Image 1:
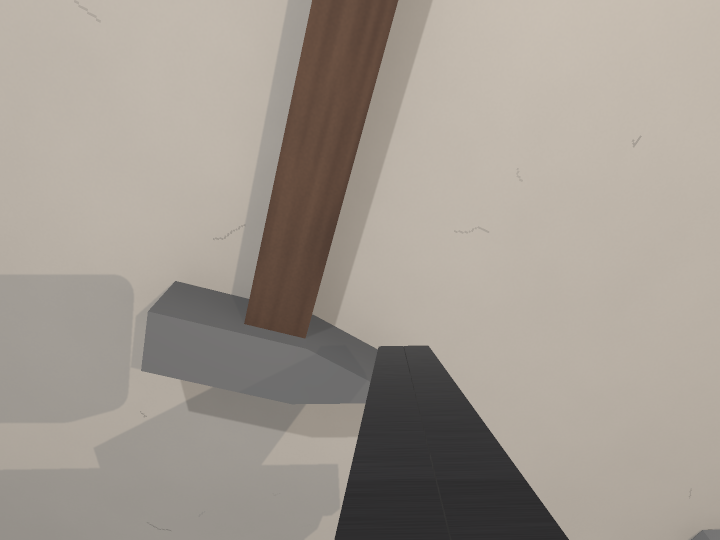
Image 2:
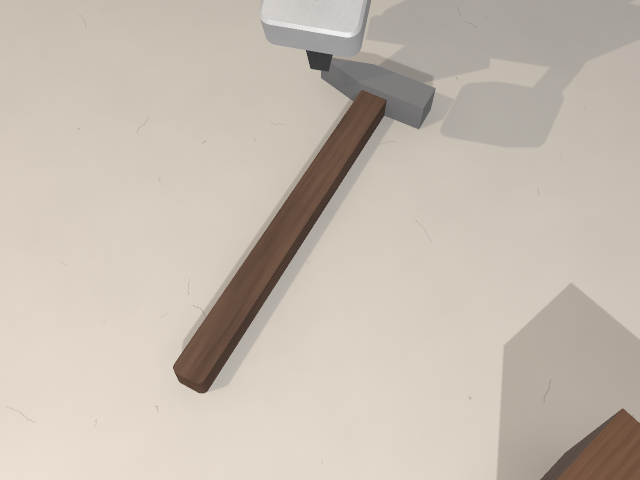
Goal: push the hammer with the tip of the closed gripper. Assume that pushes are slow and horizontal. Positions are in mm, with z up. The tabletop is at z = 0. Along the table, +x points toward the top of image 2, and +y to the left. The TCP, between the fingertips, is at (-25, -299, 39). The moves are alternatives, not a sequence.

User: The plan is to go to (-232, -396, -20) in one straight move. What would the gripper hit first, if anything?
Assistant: The table

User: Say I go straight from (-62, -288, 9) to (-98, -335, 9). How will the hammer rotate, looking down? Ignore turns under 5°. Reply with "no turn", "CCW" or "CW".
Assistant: CCW

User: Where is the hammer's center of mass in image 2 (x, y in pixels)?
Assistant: (370, 110)

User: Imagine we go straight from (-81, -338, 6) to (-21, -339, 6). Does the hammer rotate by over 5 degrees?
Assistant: No

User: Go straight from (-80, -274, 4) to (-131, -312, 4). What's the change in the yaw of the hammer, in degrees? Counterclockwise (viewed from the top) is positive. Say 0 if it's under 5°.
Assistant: 23

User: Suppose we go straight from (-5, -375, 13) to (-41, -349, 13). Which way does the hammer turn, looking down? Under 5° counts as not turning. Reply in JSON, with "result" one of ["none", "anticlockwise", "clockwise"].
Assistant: {"result": "clockwise"}
